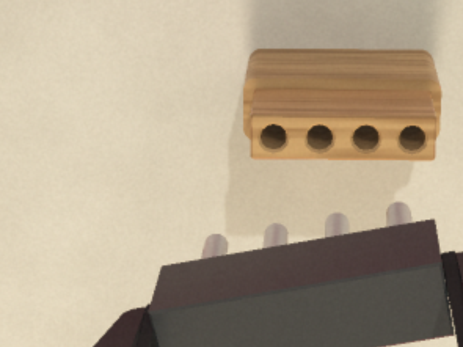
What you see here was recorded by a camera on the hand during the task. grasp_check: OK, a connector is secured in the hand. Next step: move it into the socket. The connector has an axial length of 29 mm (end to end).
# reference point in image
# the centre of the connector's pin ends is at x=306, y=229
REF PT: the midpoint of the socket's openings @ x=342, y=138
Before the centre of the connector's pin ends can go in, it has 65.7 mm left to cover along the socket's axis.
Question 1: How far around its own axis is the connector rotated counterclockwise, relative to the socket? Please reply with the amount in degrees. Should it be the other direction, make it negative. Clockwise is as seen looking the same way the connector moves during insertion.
+11.6
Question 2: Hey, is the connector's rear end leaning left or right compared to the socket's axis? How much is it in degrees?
0.7° left
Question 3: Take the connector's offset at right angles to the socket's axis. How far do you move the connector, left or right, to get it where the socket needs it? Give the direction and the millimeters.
5.5 mm right
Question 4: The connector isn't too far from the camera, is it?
No, it isn't.
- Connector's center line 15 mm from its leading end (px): x=303, y=275
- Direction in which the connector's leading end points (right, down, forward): [0.06, -0.38, 0.92]
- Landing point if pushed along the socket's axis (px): x=310, y=88
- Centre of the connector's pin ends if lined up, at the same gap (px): x=349, y=292
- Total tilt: 0.7°
